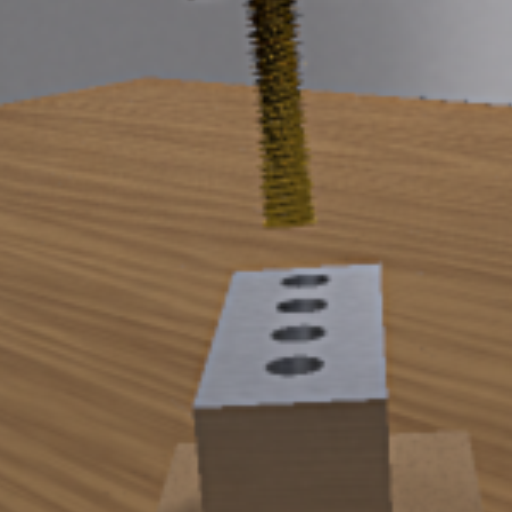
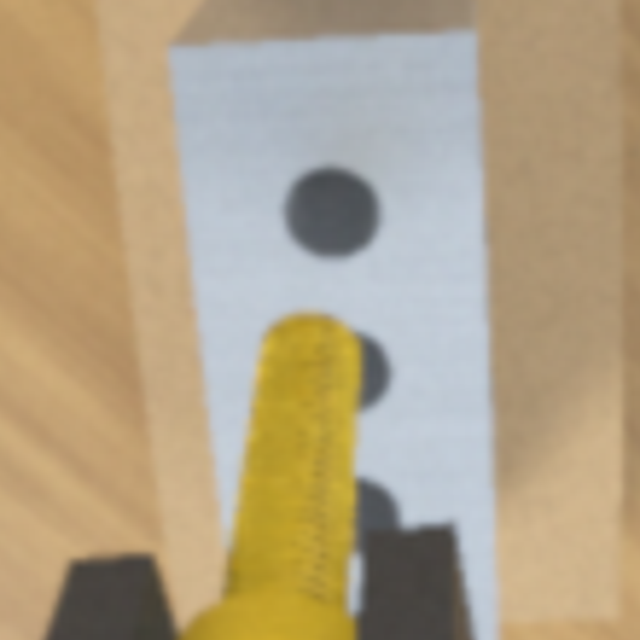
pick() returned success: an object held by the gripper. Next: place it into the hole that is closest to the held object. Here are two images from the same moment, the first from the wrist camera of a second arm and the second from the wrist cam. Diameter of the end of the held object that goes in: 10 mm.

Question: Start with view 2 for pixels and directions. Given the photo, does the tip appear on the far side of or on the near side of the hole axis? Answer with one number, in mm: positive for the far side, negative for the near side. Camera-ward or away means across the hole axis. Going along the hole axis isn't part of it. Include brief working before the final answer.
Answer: View 2: tip at (310, 352), hole at (332, 213)
View 1: tip at (290, 225), hole at (294, 365)
Let g be the gap along the axis, d the offset away from view 2's camera, and s the offset to the right in view 2
s ≈ 0.9 mm
In view 2 it looks 13.3 mm out along the axis: 0.35 g + 0.94 d - 0.01 s = 13.3
In view 1 it looks 24.5 mm out along the axis: 0.95 g + 0.3 d + 0.11 s = 24.5
Solving: g = 24.0 mm, d = 5.2 mm
Answer: 5.2
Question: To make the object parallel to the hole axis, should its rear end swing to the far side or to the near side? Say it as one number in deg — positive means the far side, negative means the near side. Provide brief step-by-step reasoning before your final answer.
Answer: Tip at (310, 352)
30 mm back along its center line: (289, 554)
If it were straight, that would be at (275, 515)
The difference has a component of 36.9 px to the far side
At about 10.69 px/mm, that's 36.9 / 10.69 = 3.5 mm
Its rear end leans asin(3.5 / 30) = 7° that way, so its tip points to the near side
Answer: -7
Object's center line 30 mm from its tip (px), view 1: (275, 49)
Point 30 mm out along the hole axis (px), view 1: (283, 198)
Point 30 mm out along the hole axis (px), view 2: (305, 327)
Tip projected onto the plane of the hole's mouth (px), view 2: (330, 258)
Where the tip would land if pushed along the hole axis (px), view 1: (298, 356)
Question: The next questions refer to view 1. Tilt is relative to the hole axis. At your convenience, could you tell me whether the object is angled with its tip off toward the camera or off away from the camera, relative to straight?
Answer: Toward
